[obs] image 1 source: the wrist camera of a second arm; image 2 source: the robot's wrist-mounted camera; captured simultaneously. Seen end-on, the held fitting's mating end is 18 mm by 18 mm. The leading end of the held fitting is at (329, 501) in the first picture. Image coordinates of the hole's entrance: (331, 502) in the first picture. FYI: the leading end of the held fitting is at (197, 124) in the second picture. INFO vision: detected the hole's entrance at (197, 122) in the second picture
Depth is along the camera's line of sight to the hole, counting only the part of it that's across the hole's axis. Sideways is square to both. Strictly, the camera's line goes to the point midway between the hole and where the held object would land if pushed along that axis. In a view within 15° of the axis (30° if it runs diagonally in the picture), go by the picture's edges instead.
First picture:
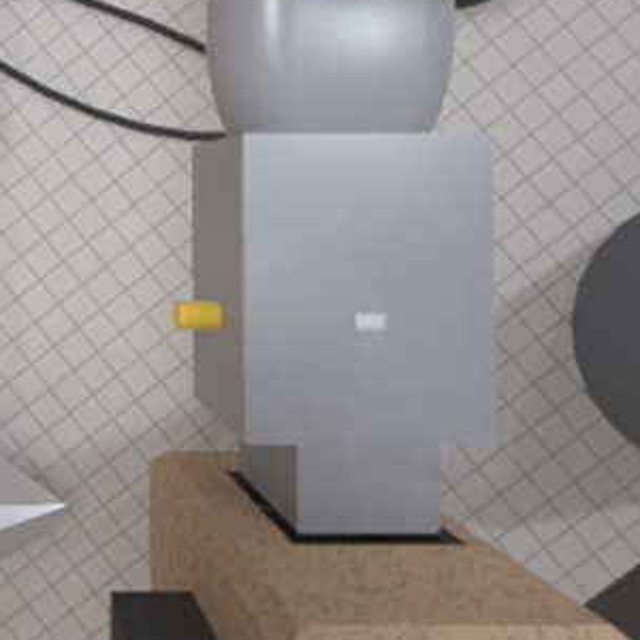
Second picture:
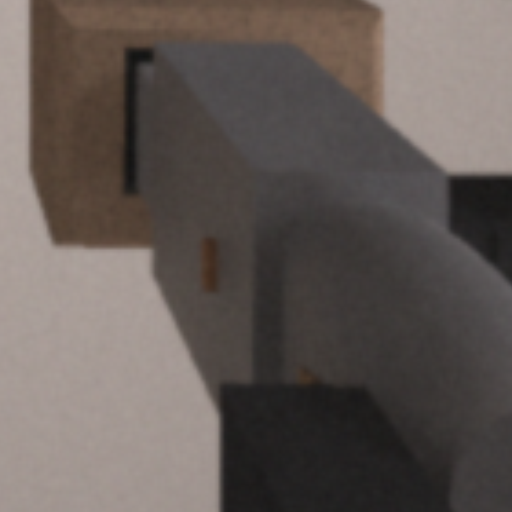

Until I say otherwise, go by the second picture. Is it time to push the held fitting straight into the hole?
Yes. It's lined up and straight, so push it straight in.
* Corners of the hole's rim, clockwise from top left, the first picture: (232, 472), (358, 472), (454, 540), (296, 540)
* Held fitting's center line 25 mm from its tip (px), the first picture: (327, 322)
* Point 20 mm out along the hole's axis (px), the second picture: (244, 185)
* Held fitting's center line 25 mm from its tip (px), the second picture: (258, 205)
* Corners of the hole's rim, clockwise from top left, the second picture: (130, 54), (265, 56), (264, 190), (129, 188)
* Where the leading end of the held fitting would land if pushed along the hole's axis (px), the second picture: (197, 123)
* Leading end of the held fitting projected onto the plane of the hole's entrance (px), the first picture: (329, 502)

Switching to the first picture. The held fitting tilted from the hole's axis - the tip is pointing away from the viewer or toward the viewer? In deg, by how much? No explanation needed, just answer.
0°
